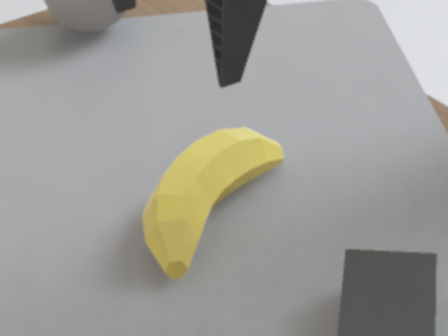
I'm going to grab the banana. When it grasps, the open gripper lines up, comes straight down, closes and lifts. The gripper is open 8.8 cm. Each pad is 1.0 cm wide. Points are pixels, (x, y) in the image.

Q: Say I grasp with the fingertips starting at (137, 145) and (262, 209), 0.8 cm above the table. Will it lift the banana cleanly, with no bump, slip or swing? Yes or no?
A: Yes
